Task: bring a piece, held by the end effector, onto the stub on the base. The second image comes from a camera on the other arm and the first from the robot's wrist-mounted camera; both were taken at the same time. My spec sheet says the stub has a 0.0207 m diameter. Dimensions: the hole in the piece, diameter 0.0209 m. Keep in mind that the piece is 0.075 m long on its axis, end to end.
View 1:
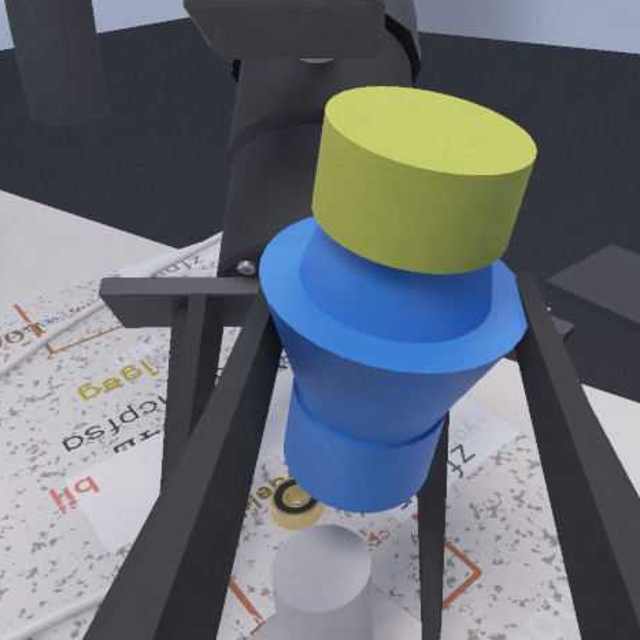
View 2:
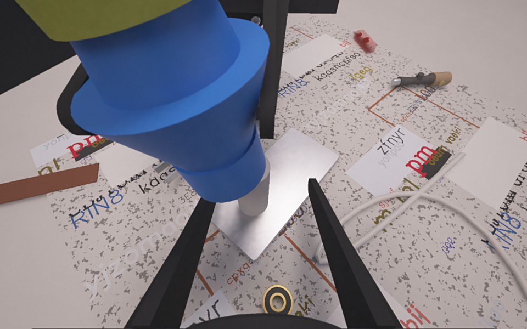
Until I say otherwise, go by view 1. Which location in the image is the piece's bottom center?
[357, 450]
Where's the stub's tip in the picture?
[321, 565]
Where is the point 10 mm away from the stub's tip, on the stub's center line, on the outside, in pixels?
[319, 531]
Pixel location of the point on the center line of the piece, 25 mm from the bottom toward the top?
[377, 361]
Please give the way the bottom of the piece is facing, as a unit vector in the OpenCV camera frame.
[-0.19, 0.85, 0.49]
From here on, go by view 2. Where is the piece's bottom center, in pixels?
[228, 168]
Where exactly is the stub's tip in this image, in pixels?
[250, 166]
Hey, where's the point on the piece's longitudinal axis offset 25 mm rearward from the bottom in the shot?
[203, 122]
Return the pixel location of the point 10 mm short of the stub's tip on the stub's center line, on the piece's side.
[249, 155]
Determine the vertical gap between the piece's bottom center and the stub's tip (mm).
19
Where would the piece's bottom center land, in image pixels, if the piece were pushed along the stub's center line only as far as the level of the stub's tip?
[233, 189]
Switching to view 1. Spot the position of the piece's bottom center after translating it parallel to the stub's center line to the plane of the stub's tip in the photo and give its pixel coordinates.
[359, 514]
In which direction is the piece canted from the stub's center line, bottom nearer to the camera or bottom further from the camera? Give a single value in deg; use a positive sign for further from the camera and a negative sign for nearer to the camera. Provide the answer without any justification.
6
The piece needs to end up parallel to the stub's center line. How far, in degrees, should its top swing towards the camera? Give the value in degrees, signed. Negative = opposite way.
-6
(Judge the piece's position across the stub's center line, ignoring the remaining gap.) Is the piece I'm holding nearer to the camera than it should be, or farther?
It's farther than it should be.
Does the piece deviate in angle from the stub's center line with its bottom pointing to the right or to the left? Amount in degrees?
10 degrees left
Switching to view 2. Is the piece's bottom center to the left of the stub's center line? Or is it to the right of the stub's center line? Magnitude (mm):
10 mm left
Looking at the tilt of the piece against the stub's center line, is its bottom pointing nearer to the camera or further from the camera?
nearer
